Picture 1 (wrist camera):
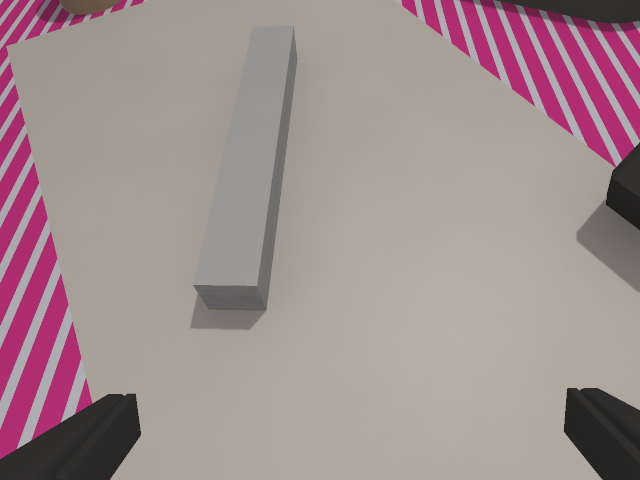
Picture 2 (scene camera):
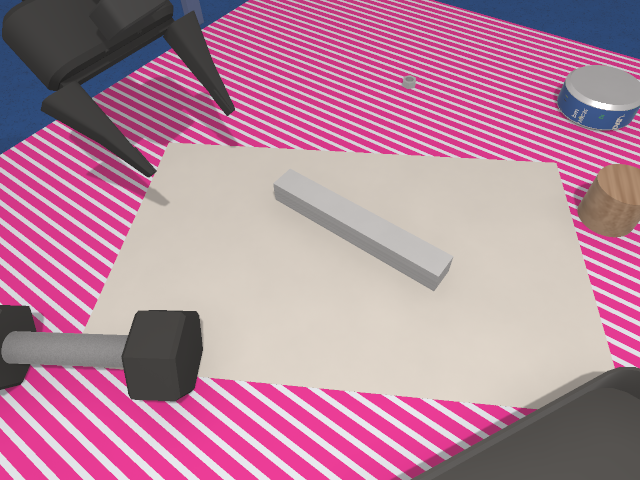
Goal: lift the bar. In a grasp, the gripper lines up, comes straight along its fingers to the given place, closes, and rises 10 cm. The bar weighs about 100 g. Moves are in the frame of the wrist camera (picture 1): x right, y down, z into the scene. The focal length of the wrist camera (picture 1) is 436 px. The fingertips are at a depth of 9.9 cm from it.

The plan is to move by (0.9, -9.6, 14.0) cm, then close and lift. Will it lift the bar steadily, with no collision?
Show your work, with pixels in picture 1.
Open fingertips: (261, 139) and (437, 132)
Their height above the table: 1.0 cm
Way in: a finger hits the bar at (250, 148).
Answer: No.
